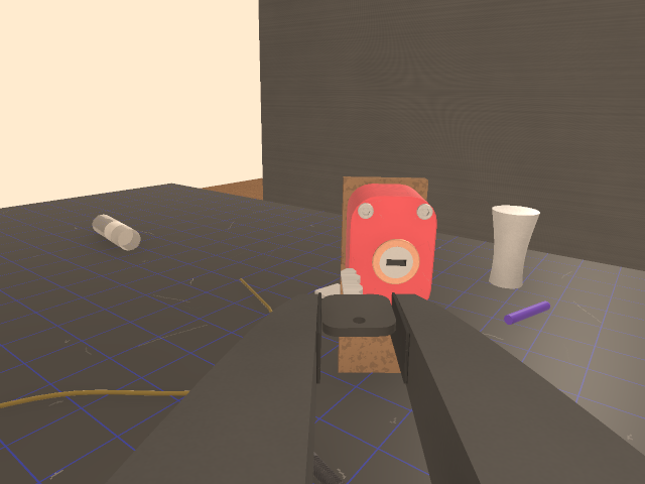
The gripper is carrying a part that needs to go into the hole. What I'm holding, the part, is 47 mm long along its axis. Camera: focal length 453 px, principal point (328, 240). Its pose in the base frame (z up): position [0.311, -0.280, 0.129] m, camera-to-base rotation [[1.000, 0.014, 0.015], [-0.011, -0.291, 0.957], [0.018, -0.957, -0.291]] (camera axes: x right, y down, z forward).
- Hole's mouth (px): (396, 262)
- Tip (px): (349, 270)
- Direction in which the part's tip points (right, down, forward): [-0.02, -0.32, 0.95]
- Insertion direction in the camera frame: [-0.01, -0.29, 0.96]
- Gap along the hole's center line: 0.2 mm
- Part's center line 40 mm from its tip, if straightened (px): (356, 316)
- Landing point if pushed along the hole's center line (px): (349, 270)
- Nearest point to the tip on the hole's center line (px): (396, 262)
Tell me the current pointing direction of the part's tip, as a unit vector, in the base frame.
[-0.01, 1.00, 0.03]
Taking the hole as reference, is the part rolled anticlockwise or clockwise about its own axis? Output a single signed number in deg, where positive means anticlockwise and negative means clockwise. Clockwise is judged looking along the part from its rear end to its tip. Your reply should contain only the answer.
1.0
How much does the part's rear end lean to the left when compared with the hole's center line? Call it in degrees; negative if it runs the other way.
-0.1
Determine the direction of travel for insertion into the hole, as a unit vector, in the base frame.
[0.00, 1.00, 0.00]
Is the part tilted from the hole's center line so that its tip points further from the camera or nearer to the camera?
Nearer
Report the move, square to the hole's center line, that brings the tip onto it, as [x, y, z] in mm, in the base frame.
[18.3, 0.0, 3.4]
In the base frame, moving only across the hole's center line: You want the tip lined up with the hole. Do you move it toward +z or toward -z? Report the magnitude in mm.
+z, 3.4 mm
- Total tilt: 2.1 degrees
